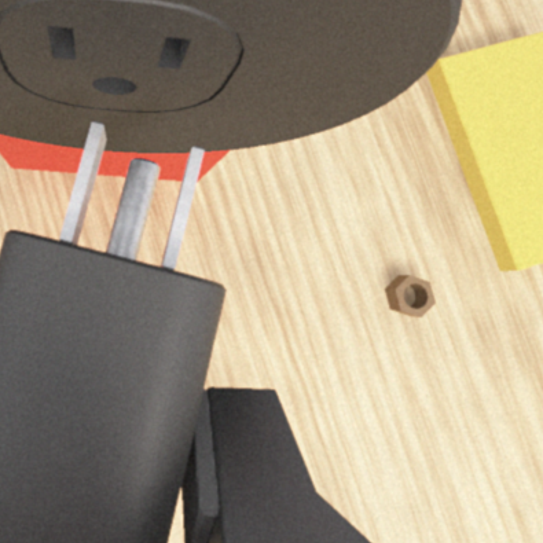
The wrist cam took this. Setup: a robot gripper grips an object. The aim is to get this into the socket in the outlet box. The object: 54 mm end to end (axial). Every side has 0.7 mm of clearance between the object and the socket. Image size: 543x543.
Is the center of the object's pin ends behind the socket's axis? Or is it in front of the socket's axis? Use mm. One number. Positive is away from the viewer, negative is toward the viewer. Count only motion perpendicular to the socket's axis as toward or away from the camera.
8
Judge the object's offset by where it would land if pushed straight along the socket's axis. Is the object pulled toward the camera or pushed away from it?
pushed
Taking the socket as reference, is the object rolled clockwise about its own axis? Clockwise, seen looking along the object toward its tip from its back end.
no
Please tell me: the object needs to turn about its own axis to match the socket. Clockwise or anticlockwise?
clockwise
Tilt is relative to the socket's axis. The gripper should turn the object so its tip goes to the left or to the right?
So the tip goes to the left.
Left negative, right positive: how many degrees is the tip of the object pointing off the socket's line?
11°
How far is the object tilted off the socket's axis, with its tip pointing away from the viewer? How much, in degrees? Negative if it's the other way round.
0
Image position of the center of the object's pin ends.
(146, 151)
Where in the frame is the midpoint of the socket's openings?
(116, 68)
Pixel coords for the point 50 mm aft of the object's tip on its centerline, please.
(48, 525)
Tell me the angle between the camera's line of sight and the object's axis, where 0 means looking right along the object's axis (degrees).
75 deg
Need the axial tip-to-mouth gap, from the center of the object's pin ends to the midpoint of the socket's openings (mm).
8 mm
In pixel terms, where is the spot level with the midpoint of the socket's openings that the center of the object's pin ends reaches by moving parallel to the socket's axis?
(150, 95)
